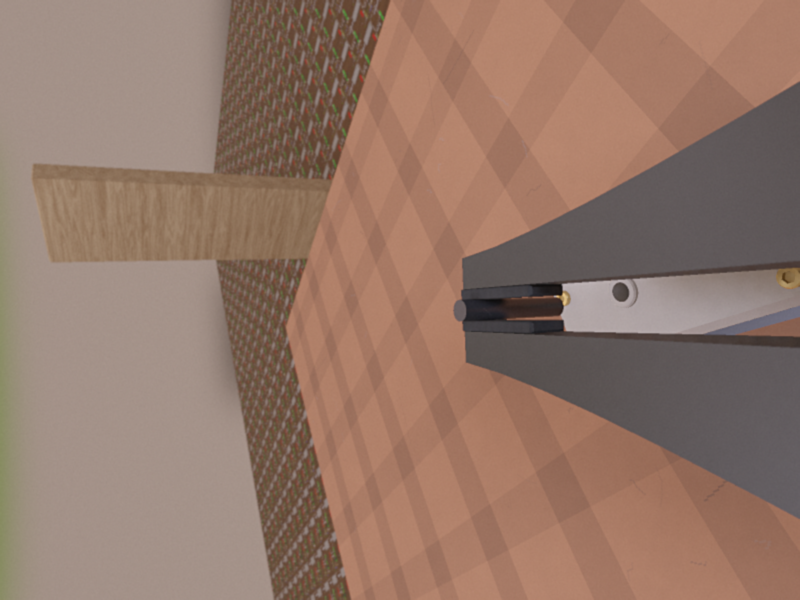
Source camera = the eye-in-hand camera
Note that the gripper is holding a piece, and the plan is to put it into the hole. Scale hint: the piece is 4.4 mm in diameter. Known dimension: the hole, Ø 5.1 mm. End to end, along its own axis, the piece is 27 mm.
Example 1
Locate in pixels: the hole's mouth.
(620, 292)
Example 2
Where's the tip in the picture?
(556, 306)
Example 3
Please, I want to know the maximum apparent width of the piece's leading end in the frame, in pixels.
20 px
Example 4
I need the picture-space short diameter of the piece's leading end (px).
15 px
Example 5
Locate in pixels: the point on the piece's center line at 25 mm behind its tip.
(466, 310)
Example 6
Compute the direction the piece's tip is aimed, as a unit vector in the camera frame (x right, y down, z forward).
[0.87, -0.02, 0.49]
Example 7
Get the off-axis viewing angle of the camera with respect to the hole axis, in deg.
39°
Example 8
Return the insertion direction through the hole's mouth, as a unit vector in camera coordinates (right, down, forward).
[0.87, -0.14, 0.48]
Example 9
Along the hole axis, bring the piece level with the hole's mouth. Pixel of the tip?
(628, 292)
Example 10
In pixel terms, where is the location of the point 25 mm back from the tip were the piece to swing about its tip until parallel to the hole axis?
(466, 324)
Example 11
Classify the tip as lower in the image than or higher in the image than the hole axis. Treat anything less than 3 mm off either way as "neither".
neither
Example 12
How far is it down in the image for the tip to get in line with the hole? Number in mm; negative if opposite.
-0.4
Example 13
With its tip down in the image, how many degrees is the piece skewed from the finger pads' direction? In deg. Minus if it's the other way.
0
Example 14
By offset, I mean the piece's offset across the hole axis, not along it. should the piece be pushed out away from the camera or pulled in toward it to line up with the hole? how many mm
pushed out away from the camera, 2.3 mm
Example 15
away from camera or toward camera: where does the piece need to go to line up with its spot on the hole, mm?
away from camera, 2.3 mm
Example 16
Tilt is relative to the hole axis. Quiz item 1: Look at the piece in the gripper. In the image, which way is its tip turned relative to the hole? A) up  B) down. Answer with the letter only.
B
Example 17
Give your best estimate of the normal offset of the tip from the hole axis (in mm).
2.3 mm
